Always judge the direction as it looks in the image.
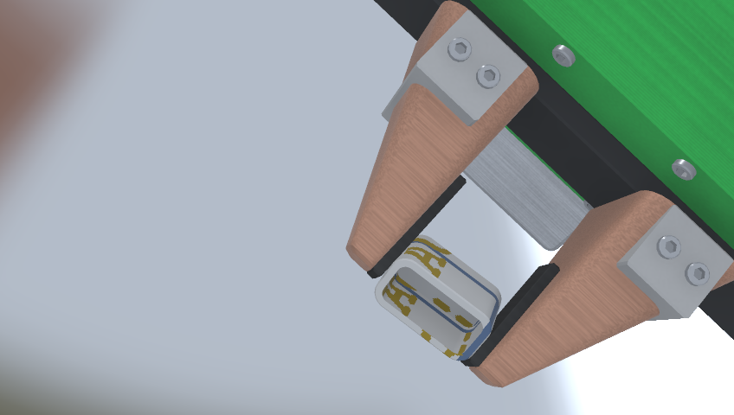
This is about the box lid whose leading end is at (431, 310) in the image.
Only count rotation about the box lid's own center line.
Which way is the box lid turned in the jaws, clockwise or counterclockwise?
counterclockwise
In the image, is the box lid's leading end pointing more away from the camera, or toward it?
toward
